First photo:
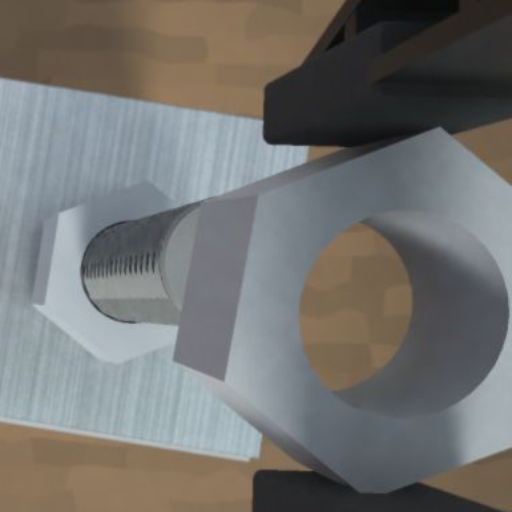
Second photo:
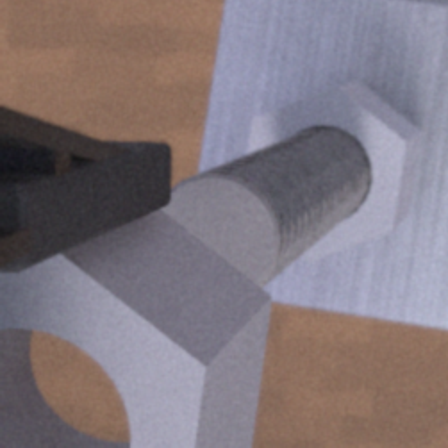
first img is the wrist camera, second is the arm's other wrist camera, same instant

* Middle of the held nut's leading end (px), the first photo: (323, 303)
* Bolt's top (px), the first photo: (228, 262)
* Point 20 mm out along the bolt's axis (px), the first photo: (288, 257)
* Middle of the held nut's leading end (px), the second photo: (121, 353)
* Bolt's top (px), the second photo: (212, 241)
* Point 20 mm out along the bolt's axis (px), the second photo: (139, 285)
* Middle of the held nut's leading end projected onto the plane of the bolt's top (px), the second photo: (221, 280)
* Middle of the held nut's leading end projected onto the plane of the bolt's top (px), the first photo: (237, 302)

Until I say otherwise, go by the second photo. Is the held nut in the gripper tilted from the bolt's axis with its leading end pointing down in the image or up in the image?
Up

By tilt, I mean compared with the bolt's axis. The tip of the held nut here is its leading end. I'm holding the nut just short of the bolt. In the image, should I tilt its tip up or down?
Down

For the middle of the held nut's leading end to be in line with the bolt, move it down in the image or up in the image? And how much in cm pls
0.56 cm up

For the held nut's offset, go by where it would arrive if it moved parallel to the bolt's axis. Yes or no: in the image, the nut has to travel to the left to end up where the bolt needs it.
Yes

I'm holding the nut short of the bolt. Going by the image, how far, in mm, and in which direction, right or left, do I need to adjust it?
1.3 mm, left

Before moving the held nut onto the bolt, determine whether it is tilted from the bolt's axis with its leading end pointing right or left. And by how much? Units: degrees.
0°
